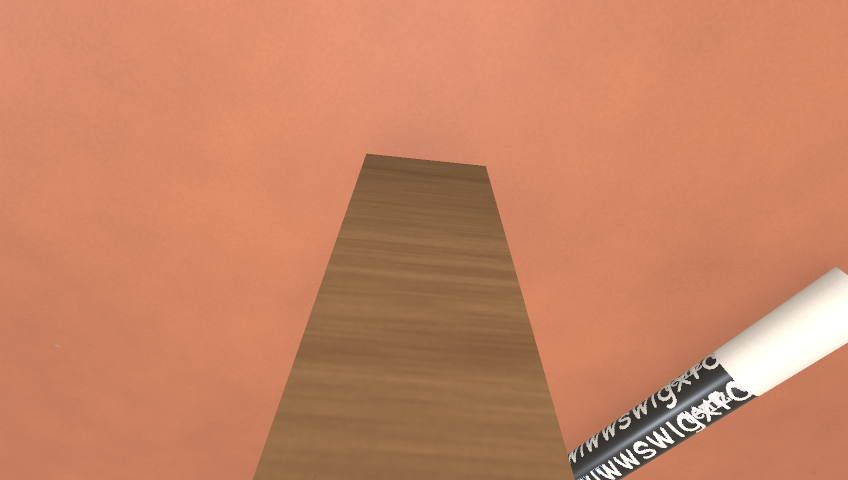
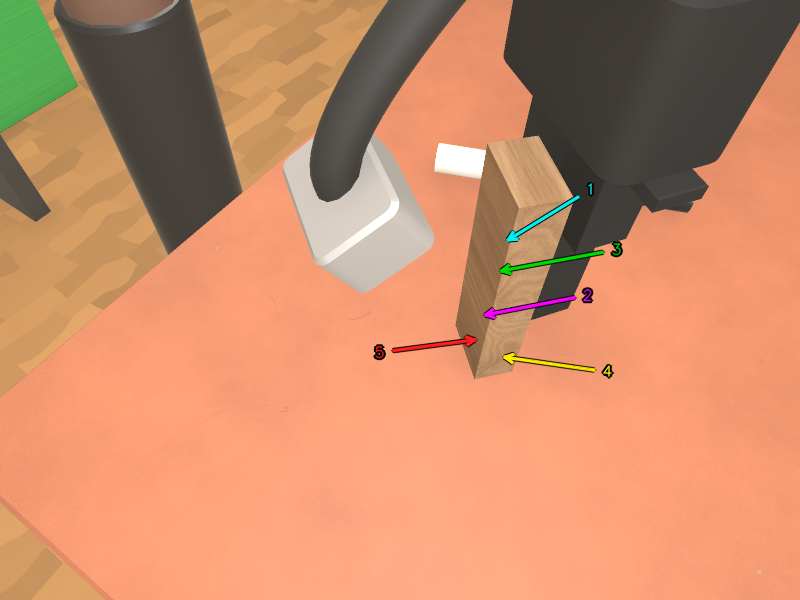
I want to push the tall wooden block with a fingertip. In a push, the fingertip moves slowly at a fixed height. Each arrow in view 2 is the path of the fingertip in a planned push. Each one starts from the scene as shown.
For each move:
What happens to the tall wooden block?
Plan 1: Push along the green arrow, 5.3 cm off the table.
It starts to tip over.
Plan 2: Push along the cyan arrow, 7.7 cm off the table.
It starts to tip over.
